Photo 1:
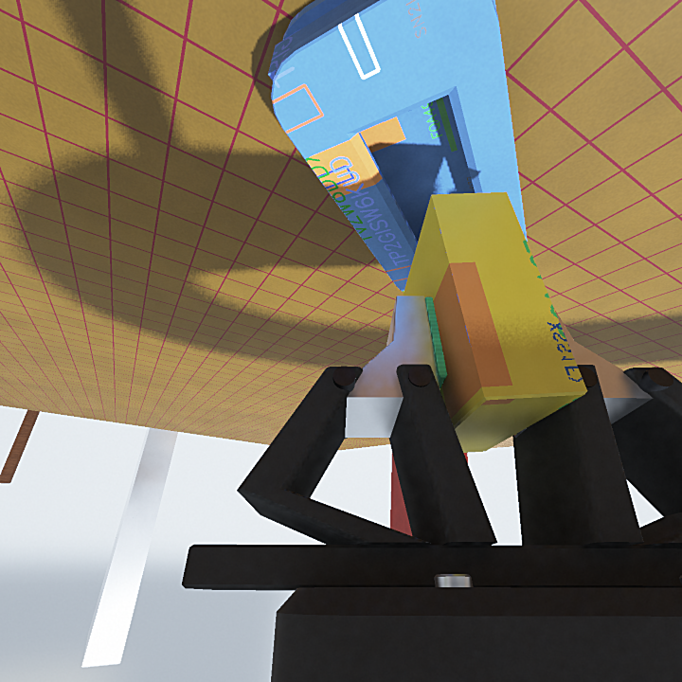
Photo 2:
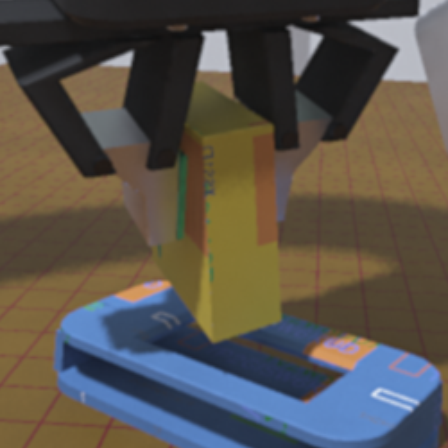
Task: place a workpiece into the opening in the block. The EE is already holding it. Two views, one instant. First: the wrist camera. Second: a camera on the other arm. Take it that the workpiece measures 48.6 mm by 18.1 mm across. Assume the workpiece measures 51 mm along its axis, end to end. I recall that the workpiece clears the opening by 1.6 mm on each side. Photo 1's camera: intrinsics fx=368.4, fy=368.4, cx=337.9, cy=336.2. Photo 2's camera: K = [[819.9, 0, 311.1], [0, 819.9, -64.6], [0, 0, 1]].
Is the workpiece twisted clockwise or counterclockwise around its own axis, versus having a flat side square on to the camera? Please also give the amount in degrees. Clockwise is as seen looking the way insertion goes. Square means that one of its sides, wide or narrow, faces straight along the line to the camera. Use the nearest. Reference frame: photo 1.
23.0° clockwise
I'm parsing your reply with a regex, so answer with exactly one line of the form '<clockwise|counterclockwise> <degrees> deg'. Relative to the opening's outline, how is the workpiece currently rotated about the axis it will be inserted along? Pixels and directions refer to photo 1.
clockwise 29.2 deg
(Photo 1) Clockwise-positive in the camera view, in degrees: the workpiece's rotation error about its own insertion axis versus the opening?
29.2°
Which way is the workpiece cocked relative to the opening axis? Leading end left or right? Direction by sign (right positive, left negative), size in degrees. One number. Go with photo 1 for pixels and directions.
-9.3
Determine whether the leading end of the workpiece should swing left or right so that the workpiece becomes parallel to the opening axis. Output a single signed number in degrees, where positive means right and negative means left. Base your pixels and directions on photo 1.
9.3
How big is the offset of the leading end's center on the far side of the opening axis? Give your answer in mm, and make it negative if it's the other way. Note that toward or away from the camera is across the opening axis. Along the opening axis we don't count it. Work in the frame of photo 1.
12.5
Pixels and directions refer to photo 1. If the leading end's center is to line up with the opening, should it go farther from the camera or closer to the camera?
Closer
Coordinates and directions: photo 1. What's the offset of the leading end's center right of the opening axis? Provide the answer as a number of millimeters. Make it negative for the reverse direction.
2.2
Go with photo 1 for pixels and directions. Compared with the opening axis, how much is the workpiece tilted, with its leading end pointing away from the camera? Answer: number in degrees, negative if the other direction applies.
2.8
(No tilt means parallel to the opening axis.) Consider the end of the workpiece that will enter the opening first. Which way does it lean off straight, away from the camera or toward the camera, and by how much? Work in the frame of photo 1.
Away from the camera, 2.8°
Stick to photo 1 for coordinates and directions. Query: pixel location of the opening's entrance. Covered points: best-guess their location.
[432, 197]
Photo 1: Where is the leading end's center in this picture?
[442, 259]
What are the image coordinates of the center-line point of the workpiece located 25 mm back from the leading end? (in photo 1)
[461, 334]
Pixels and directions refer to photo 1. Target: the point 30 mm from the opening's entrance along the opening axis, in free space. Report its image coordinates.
[434, 290]
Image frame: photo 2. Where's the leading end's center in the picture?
[211, 289]
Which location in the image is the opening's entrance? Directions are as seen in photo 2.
[244, 350]
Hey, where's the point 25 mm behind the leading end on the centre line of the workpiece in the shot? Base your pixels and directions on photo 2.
[207, 199]
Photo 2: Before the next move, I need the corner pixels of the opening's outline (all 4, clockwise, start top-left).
[143, 336], [195, 311], [351, 364], [306, 398]
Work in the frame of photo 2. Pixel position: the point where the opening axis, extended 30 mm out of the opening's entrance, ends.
[251, 232]
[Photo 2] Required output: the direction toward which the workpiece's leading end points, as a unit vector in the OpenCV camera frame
[0.04, 1.00, 0.09]
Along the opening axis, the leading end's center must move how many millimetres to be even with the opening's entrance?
12.2 mm
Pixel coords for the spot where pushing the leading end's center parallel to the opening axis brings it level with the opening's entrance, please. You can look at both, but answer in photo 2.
[209, 335]
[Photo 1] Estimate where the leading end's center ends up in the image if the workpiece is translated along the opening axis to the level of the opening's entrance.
[441, 227]
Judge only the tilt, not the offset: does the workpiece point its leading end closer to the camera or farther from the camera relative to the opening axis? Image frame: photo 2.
Farther
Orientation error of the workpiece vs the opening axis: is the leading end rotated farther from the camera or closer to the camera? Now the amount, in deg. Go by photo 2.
8.1° farther
